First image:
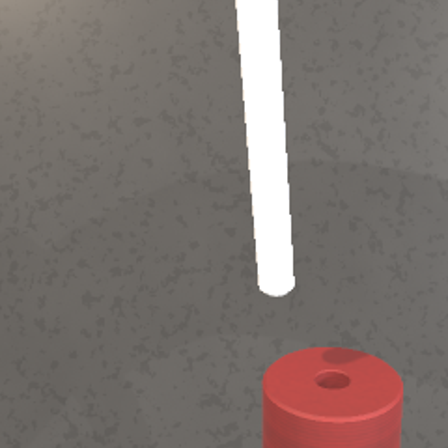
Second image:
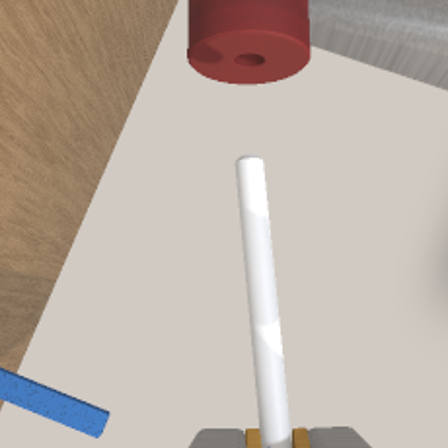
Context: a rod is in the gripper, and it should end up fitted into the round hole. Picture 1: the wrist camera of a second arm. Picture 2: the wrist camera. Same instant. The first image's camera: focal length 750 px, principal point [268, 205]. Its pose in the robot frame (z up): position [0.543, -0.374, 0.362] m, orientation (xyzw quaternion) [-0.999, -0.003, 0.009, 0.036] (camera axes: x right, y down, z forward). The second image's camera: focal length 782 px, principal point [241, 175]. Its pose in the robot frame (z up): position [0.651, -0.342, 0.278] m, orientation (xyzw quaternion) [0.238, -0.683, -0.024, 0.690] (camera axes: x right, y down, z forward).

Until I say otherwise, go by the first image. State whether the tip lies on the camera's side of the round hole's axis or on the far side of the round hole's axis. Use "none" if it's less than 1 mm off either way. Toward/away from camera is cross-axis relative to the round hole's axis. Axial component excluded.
none

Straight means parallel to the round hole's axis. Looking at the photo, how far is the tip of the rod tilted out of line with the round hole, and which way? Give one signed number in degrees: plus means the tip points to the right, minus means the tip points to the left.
4°

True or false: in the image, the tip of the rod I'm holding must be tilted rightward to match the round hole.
False

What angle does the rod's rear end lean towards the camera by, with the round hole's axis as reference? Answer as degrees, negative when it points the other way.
+5
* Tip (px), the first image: [276, 290]
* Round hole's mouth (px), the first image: [332, 379]
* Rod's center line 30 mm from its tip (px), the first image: [258, 37]
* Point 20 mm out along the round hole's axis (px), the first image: [337, 227]
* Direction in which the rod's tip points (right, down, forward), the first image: [0.07, 0.92, 0.38]
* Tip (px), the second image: [248, 156]
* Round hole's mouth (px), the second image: [249, 61]
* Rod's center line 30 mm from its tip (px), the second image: [269, 368]
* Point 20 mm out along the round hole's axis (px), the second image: [251, 197]
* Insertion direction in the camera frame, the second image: [-0.01, -0.96, 0.29]
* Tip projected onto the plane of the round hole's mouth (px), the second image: [247, 81]
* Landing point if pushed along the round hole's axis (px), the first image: [276, 379]
